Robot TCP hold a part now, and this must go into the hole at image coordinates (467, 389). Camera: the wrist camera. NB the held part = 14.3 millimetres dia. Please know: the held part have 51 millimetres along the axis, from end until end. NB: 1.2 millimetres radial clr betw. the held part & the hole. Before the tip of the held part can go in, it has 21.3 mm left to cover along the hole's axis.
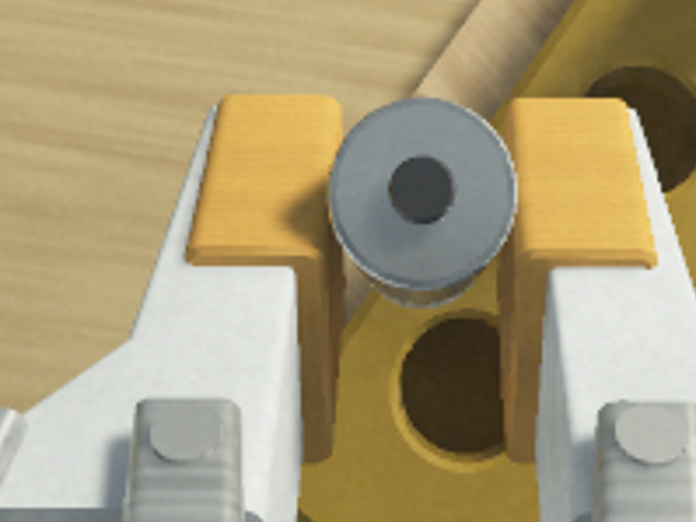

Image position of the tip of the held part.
[421, 240]

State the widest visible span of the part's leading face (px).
134

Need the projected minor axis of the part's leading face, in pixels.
130

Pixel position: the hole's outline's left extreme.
[397, 389]

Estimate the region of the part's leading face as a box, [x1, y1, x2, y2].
[356, 174, 487, 309]

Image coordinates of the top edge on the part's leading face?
[422, 174]

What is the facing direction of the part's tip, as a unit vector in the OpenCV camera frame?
[-0.02, 0.30, 0.95]

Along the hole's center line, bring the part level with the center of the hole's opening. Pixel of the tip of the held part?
[423, 252]

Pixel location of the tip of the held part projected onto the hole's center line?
[470, 395]

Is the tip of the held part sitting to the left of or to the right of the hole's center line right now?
Left

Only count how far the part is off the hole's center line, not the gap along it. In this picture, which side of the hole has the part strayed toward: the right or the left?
It has strayed toward the left.

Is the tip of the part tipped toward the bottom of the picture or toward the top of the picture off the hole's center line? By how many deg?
0°

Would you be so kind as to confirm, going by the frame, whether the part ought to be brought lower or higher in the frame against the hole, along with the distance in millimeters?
Lower, 15.9 mm

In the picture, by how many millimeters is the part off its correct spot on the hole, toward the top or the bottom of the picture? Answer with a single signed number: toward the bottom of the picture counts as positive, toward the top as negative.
-15.9 mm

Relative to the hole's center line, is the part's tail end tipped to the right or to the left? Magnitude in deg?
1° right
